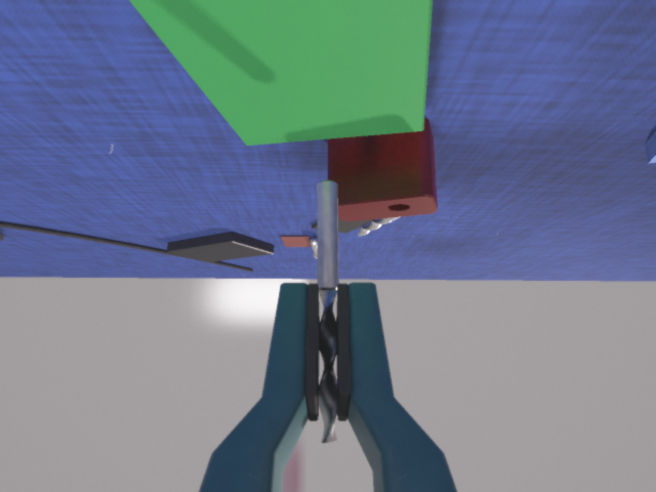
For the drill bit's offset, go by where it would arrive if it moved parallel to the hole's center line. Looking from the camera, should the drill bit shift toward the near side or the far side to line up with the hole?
Far side
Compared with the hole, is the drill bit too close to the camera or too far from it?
Too close
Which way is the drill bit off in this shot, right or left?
It's off to the left.
